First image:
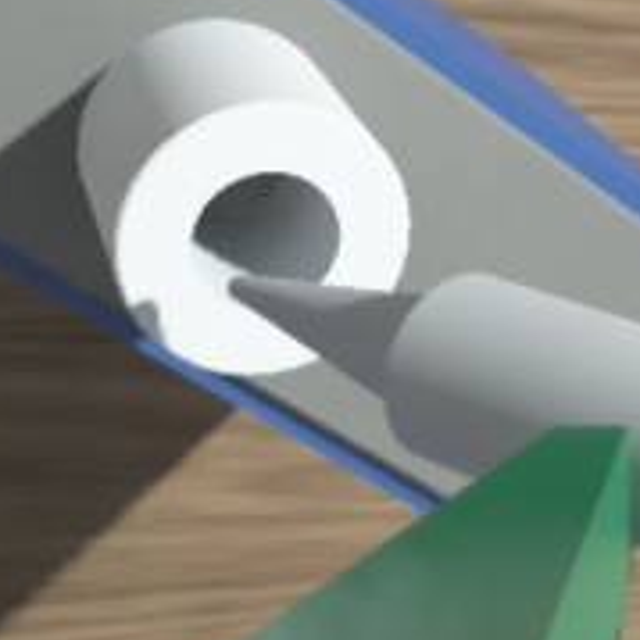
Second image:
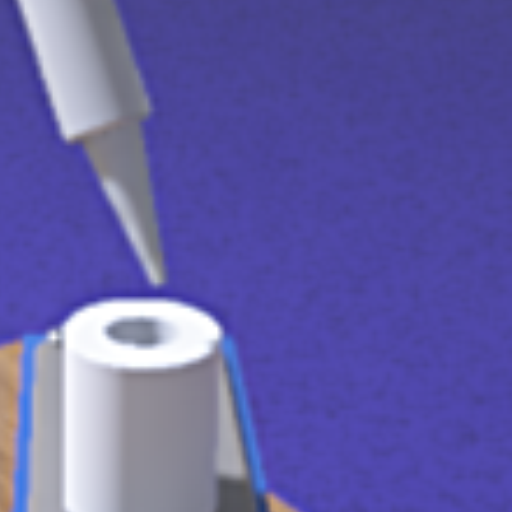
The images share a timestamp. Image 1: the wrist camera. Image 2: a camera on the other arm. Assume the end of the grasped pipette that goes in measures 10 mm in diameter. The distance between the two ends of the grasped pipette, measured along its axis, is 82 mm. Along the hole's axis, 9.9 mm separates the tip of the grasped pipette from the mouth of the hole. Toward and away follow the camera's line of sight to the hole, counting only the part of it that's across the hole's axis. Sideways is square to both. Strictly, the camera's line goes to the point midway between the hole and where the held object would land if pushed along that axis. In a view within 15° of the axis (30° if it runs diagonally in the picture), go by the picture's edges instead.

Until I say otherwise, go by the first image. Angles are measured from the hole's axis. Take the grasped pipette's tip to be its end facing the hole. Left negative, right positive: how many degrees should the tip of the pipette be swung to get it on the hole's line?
26°
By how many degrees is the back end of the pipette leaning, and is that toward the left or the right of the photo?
26°, toward the right.
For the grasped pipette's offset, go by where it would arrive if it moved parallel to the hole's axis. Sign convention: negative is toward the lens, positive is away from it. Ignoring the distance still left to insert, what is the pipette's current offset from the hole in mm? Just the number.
-1.6
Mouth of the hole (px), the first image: [266, 241]
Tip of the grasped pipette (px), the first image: [236, 286]
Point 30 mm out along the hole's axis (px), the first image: [337, 370]
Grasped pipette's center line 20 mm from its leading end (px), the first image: [397, 344]
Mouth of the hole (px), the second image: [142, 331]
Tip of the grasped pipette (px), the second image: [160, 283]
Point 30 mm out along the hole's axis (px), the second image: [144, 158]
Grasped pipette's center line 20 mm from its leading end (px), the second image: [121, 165]
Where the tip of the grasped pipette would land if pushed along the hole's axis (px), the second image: [159, 339]
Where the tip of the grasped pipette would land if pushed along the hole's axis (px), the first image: [218, 247]
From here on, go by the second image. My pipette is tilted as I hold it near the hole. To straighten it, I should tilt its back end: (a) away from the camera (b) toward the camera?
b
